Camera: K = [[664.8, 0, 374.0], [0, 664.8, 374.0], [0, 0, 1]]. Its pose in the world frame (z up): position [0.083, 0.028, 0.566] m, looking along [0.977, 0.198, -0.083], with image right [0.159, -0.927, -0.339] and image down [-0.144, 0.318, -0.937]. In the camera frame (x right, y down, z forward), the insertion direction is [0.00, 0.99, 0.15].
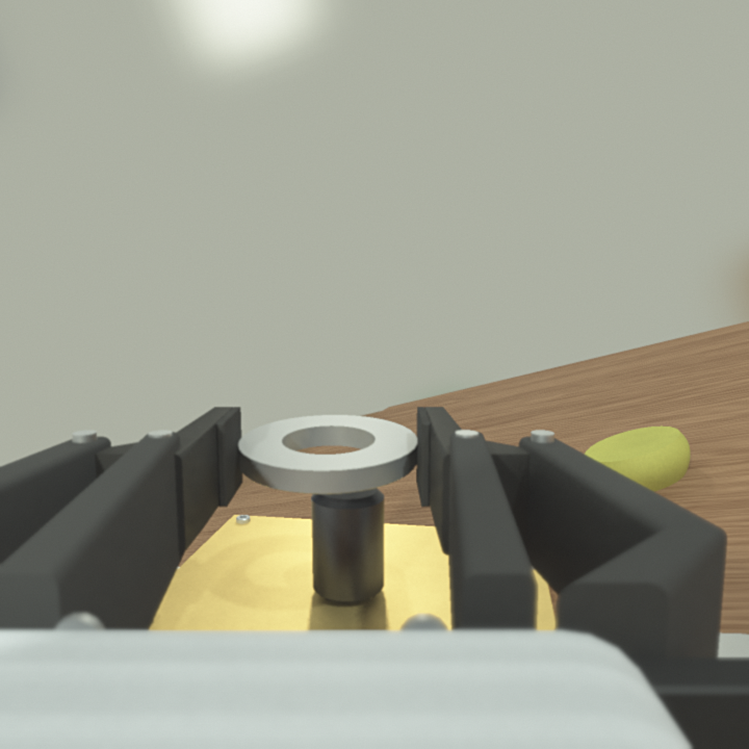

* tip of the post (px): [347, 489]
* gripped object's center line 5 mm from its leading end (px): [328, 442]
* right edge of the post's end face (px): [377, 489]
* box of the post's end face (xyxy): [318, 480, 377, 499]
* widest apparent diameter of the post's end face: 58 px
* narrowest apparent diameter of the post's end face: 18 px
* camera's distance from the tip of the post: 18.1 cm
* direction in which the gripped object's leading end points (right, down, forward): [0.00, 0.98, 0.21]
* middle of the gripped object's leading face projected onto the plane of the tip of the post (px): [329, 489]
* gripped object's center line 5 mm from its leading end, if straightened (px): [328, 442]
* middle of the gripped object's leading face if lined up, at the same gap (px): [347, 460]
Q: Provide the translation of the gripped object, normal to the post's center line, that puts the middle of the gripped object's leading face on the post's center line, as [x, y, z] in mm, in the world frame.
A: [0.8, -4.6, -1.7]
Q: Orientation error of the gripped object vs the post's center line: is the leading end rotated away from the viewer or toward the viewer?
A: away
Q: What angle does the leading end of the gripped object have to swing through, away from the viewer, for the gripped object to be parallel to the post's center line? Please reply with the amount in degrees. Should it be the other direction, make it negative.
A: -4.0
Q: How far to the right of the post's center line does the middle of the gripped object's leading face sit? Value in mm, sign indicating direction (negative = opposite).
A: -5
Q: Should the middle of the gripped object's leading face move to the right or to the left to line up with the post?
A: right
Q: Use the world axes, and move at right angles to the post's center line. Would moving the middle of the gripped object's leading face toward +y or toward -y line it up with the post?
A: -y
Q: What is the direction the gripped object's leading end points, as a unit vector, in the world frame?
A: [0.07, 0.35, -0.93]
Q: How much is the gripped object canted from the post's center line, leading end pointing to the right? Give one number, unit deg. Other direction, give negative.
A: +0.4
